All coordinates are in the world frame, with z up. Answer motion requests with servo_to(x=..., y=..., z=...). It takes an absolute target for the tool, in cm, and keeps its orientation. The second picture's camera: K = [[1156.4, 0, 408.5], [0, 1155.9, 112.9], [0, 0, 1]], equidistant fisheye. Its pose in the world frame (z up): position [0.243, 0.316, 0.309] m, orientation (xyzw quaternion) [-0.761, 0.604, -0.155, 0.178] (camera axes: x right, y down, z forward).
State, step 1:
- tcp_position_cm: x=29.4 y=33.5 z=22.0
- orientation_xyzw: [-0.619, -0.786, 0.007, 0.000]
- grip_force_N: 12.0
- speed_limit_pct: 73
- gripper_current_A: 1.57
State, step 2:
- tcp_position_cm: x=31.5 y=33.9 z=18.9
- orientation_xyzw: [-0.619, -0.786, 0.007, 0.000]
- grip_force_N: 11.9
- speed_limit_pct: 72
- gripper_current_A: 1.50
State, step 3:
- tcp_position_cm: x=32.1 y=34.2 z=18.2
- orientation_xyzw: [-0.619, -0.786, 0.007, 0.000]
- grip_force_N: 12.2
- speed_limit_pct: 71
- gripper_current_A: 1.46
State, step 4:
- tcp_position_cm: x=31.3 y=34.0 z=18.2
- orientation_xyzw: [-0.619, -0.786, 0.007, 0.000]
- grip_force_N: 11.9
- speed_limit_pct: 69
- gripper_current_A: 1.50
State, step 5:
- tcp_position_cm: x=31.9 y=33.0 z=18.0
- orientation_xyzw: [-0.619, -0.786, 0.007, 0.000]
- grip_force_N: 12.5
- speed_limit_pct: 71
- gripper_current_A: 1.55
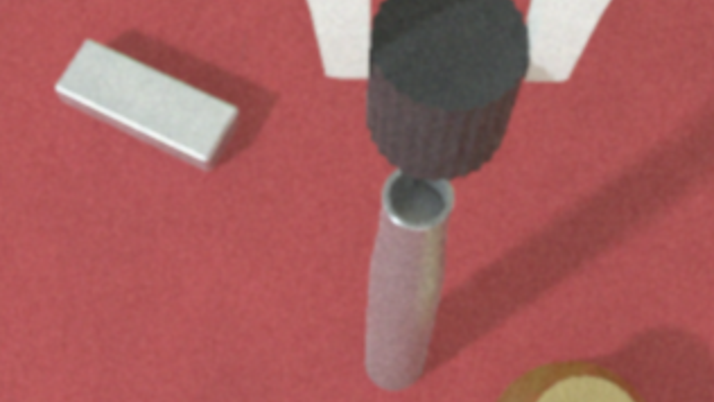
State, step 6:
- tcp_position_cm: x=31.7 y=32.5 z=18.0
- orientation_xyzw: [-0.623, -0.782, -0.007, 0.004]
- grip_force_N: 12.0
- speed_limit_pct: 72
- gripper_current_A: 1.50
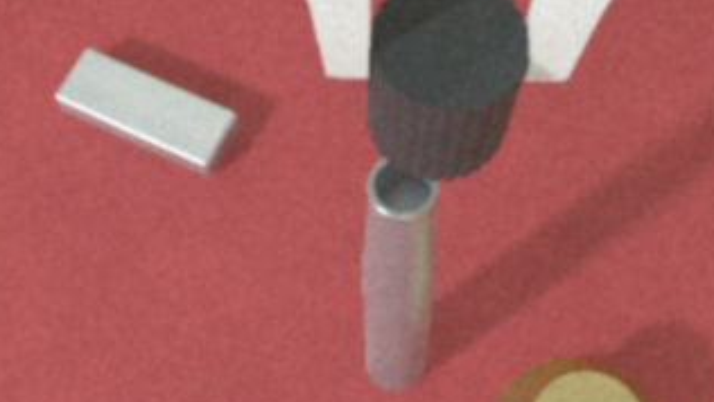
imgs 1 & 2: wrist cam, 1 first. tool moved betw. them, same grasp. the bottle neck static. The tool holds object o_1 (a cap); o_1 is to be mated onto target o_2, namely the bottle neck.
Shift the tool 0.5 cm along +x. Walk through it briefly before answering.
Now at x=31.7 y=32.5 z=18.0
Move by x=0.5 y=0.0 z=0.0
x: 31.7 + 0.5 = 32.2
y: 32.5 + 0.0 = 32.5
z: 18.0 + 0.0 = 18.0
Answer: servo_to(x=32.2, y=32.5, z=18.0)

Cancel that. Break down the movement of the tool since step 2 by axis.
x=0.2 y=-1.4 z=-0.9
